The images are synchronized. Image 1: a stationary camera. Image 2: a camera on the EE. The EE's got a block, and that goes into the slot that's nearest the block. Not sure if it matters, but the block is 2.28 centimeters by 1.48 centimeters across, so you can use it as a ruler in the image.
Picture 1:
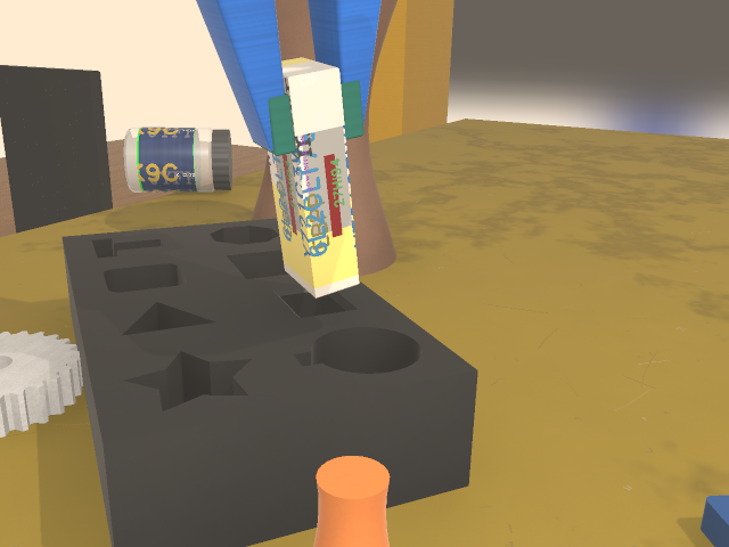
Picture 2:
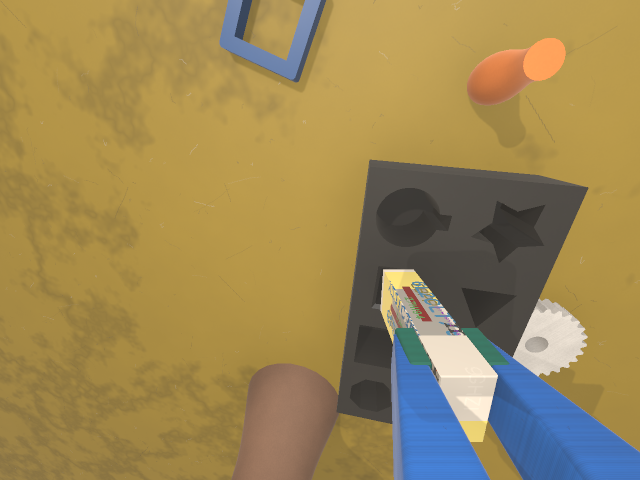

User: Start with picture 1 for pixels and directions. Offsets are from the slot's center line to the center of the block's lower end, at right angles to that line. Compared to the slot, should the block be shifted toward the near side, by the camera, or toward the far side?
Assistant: Toward the far side, 6 mm.

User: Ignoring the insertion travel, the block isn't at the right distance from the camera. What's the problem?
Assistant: It's too close to the camera.

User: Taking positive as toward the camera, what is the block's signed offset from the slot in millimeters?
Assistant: +6 mm

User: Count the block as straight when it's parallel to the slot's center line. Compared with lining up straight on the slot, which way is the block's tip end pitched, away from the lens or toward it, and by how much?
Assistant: Away from the lens, 8°

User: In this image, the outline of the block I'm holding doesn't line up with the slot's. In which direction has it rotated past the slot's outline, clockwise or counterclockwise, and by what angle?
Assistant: Counterclockwise, 5°.

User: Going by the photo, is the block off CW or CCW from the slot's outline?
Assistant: It's off 5° CCW.

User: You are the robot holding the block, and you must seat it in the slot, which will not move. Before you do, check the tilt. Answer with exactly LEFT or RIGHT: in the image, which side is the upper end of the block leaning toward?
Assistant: LEFT

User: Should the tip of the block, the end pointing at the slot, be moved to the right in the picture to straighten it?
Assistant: No

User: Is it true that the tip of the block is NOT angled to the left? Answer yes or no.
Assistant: yes

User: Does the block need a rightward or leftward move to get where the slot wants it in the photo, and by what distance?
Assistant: Leftward, 2 mm

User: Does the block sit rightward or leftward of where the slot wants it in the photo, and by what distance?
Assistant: Rightward, 2 mm
